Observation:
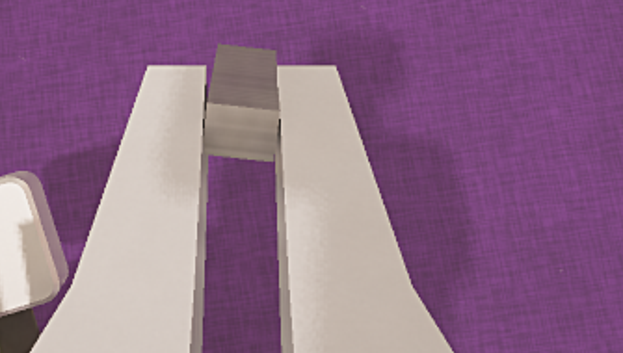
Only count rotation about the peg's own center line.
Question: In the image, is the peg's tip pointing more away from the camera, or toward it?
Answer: away

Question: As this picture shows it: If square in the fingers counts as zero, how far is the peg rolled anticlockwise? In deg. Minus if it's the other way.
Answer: -6
